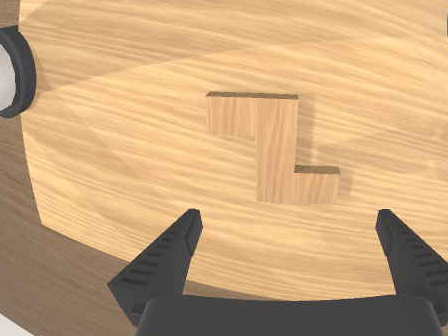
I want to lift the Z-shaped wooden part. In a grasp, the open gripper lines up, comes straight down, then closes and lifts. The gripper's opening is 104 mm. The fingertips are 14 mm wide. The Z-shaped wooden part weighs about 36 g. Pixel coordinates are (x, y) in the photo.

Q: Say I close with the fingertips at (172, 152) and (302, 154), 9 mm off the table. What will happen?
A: It's held firmly, and lifts cleanly.
